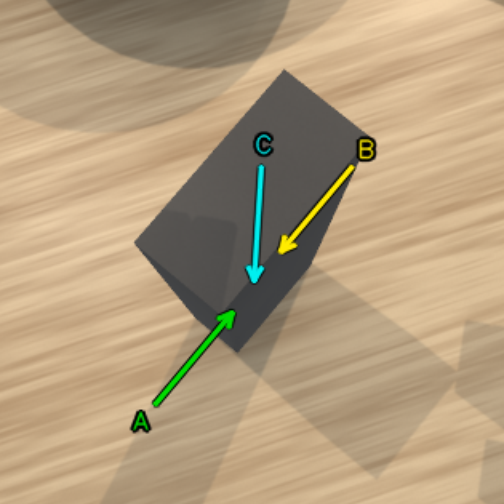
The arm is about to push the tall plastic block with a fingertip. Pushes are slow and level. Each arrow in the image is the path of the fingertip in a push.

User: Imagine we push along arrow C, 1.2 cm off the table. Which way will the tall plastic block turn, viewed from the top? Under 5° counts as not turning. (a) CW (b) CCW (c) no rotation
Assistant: a
